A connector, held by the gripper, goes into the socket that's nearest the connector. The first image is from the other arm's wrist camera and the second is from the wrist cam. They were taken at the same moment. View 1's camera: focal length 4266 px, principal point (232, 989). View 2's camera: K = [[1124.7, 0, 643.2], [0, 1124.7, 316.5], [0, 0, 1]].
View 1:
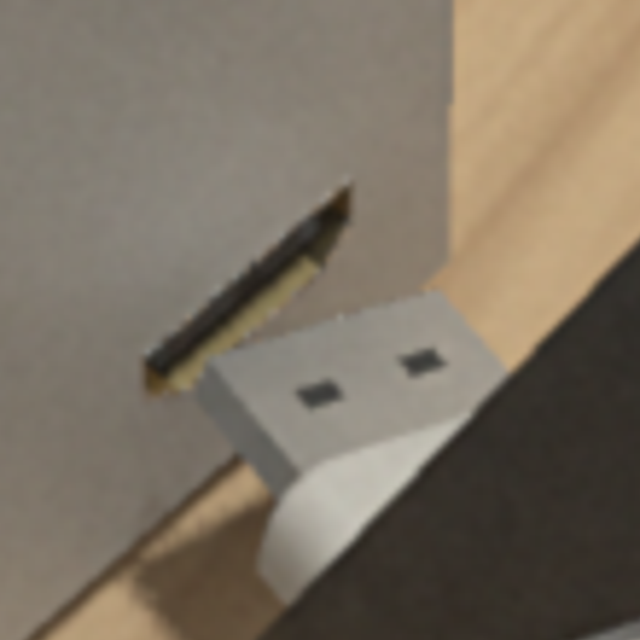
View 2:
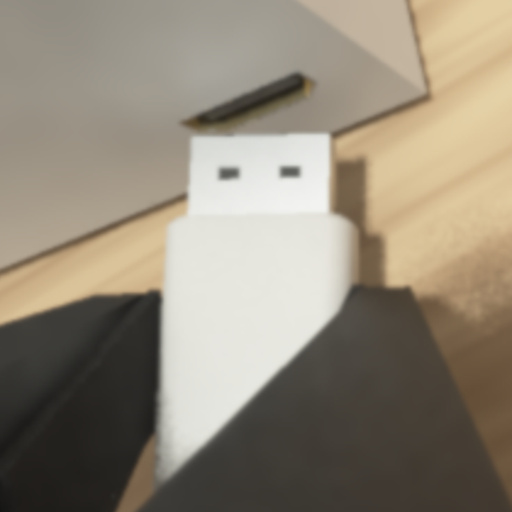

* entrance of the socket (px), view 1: (249, 299)
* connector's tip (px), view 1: (310, 353)
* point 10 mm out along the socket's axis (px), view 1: (401, 413)
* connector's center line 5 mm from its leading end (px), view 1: (368, 422)
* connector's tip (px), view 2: (267, 140)
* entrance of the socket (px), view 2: (252, 105)
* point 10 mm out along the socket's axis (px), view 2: (269, 192)
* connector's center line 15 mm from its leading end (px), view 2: (262, 280)
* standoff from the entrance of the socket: 3.8 mm
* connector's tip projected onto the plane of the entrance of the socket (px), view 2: (261, 108)
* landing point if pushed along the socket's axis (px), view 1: (254, 310)
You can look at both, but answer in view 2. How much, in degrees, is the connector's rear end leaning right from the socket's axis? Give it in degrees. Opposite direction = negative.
-12
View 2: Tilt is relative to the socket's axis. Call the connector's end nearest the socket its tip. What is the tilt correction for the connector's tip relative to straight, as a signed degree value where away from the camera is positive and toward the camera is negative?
+6°
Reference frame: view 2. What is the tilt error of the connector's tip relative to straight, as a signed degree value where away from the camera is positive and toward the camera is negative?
-6°
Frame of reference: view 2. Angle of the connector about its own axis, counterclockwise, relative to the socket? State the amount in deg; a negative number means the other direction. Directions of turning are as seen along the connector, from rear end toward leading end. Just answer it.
-19
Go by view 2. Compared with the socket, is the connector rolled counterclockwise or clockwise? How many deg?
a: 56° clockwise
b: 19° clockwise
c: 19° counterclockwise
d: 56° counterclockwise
b
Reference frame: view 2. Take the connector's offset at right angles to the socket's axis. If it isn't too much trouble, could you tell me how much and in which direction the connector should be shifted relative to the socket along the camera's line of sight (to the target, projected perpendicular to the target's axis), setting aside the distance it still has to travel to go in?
0.8 mm toward the camera
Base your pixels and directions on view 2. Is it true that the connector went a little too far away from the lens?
Yes
